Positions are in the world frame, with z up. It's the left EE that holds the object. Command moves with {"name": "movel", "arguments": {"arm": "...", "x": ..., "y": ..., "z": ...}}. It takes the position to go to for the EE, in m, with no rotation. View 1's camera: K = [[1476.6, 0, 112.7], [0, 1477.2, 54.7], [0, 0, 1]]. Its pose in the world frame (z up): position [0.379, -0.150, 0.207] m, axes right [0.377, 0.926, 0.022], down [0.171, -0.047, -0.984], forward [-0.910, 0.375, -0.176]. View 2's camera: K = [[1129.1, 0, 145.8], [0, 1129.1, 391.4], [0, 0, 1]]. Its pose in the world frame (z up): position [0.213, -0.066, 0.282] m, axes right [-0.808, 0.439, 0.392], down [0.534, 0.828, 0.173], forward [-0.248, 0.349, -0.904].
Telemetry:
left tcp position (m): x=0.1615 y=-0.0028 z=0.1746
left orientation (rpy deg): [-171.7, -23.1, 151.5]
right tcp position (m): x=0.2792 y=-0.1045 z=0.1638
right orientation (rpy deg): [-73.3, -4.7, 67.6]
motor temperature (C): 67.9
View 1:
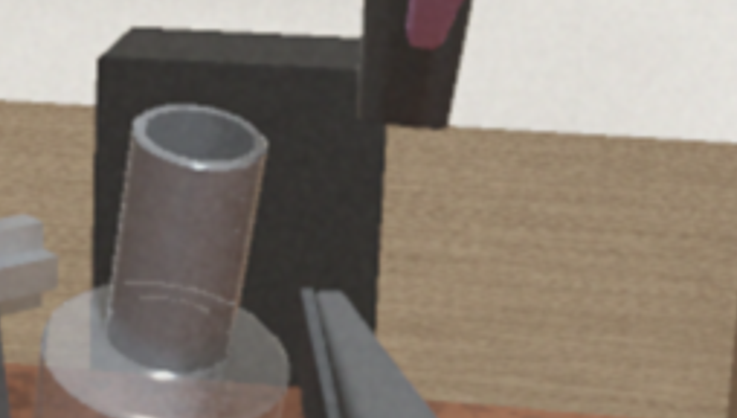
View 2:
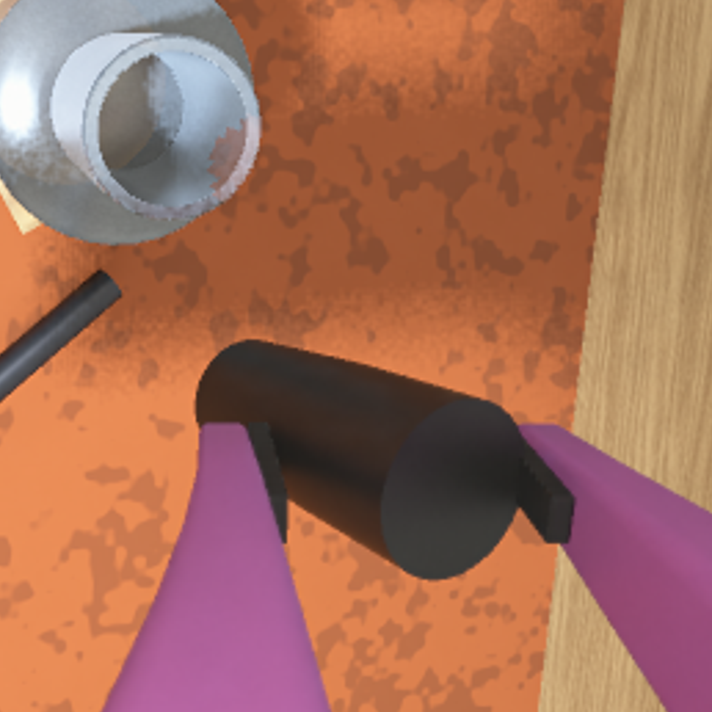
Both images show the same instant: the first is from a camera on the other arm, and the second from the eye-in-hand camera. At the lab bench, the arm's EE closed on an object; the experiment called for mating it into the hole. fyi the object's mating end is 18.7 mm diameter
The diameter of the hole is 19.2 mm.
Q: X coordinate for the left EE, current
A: 0.1615

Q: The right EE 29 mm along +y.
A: {"name": "movel", "arguments": {"arm": "right", "x": 0.2792, "y": -0.0755, "z": 0.1638}}

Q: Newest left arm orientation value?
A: [-171.7, -23.1, 151.5]

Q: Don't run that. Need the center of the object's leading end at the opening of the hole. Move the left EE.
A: {"name": "movel", "arguments": {"arm": "left", "x": 0.1538, "y": -0.0382, "z": 0.1730}}
